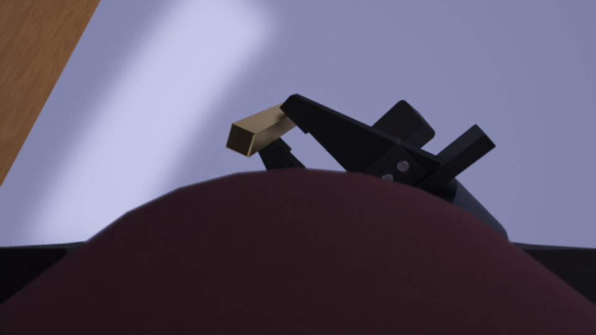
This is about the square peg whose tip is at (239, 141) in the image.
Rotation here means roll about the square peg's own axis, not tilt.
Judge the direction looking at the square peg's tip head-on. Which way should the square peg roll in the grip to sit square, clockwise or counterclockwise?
clockwise

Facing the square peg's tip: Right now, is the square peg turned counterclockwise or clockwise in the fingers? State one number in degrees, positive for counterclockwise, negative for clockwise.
+23.1

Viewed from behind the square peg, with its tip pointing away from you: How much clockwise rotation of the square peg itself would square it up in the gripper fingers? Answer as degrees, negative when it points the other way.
-23.1
